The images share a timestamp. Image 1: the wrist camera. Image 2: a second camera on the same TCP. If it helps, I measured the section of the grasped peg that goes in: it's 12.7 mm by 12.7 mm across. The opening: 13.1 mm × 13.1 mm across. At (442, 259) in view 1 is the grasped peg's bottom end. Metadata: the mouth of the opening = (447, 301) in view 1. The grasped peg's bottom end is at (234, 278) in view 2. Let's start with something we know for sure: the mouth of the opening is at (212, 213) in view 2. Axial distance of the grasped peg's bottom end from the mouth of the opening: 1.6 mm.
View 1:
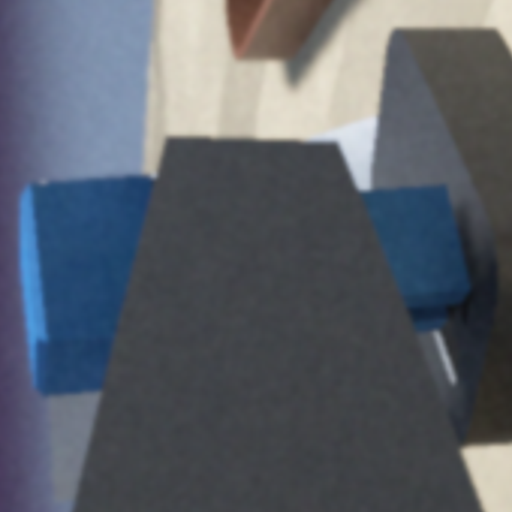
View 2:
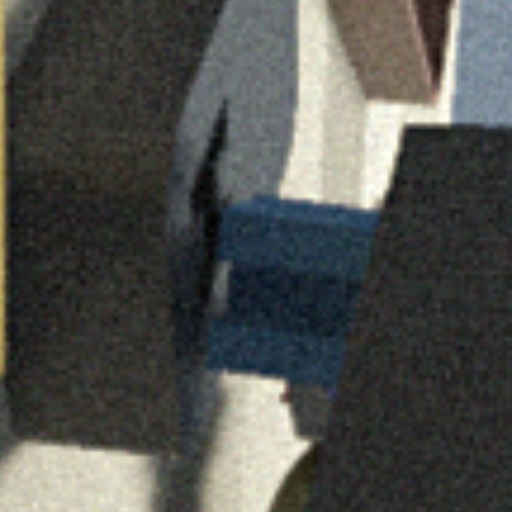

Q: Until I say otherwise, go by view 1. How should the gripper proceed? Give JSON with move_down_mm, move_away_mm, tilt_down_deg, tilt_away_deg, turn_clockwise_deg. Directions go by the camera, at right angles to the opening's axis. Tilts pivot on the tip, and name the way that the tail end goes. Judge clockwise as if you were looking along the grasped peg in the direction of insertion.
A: {"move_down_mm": 4.9, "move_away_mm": 3.9, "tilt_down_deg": -3, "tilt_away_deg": 3, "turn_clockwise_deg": -29}
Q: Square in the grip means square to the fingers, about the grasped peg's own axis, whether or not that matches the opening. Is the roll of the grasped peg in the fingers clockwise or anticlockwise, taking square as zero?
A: Clockwise
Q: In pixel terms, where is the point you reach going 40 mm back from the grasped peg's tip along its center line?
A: (89, 288)
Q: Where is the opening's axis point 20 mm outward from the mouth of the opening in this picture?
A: (278, 309)
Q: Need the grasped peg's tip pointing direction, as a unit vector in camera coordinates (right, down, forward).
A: [0.99, -0.08, 0.15]
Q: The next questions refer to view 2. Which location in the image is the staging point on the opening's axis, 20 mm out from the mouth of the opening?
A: (466, 238)
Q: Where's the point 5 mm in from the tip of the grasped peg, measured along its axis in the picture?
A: (295, 287)
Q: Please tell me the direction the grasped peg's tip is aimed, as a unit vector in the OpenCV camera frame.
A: [-0.98, -0.14, 0.14]
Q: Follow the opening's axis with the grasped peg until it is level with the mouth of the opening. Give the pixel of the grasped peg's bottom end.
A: (215, 276)
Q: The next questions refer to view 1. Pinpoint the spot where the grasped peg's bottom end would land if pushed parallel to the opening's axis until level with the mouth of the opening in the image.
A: (455, 258)
